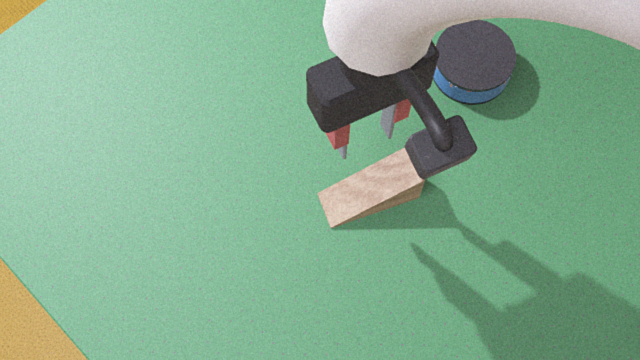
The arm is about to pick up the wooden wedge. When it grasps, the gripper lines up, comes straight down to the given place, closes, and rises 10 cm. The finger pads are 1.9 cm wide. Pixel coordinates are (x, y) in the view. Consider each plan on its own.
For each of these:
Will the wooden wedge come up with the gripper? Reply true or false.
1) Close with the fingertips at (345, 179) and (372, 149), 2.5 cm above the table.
false
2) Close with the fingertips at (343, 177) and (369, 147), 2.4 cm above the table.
false
